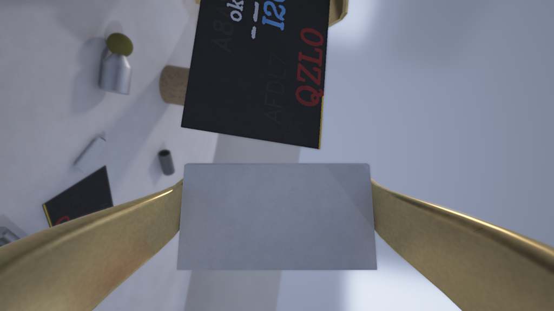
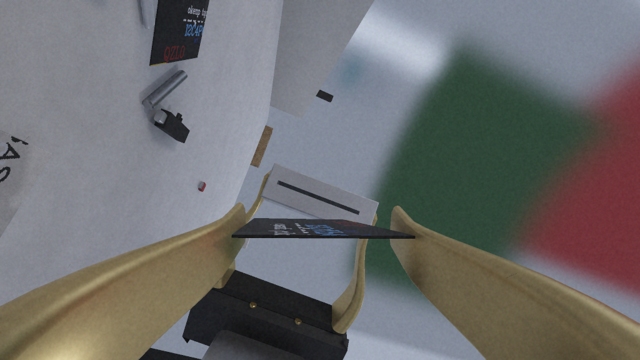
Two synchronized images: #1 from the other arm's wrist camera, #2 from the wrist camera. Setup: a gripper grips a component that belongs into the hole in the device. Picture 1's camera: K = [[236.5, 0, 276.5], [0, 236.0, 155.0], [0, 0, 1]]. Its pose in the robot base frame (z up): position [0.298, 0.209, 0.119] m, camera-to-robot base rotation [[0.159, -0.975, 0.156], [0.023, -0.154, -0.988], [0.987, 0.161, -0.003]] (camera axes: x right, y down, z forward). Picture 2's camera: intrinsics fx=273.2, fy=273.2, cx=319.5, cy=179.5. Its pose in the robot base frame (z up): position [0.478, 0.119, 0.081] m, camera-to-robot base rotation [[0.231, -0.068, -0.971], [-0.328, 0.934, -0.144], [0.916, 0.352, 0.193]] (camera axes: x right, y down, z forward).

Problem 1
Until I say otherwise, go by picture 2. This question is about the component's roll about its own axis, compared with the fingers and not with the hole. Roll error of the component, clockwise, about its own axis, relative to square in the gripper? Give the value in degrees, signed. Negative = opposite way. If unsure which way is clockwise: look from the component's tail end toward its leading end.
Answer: 0
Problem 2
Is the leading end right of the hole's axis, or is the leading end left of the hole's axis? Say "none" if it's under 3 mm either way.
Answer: Left
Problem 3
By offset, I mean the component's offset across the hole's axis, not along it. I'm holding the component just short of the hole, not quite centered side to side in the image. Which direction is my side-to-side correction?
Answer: Rightward.
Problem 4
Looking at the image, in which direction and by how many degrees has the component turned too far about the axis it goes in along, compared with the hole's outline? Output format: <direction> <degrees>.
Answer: counterclockwise 19
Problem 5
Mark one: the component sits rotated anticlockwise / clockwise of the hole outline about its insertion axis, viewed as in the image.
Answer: anticlockwise
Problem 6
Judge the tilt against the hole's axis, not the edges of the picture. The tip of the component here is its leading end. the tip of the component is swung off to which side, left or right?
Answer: left
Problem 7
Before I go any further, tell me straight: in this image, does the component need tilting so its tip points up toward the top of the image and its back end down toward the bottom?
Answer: No
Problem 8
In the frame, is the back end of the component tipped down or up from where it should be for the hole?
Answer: down
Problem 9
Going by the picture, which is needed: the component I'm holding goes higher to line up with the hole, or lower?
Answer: higher
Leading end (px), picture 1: (256, 139)
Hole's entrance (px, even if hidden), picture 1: (272, 166)
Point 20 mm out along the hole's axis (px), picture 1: (273, 123)
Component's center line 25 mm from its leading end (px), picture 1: (263, 77)
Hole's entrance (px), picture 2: (318, 197)
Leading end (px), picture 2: (300, 219)
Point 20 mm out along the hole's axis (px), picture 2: (321, 194)
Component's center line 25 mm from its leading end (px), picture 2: (305, 222)
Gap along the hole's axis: 8.2 mm
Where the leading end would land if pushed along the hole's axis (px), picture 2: (300, 219)
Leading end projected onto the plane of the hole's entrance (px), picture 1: (256, 160)
